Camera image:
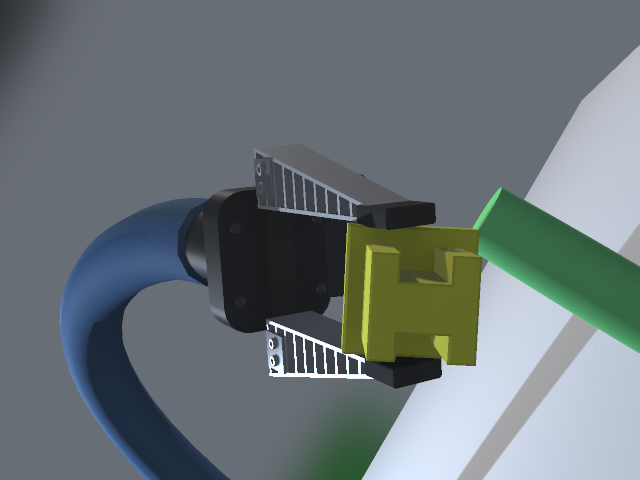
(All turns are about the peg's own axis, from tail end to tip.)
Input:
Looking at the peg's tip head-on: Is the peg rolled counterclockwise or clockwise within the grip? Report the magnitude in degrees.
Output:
Clockwise, 6 degrees

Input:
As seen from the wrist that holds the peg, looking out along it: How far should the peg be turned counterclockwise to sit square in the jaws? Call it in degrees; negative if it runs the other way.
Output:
-6

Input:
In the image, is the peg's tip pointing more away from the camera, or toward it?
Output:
Toward

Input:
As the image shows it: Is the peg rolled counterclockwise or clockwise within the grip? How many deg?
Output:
Clockwise, 6 degrees
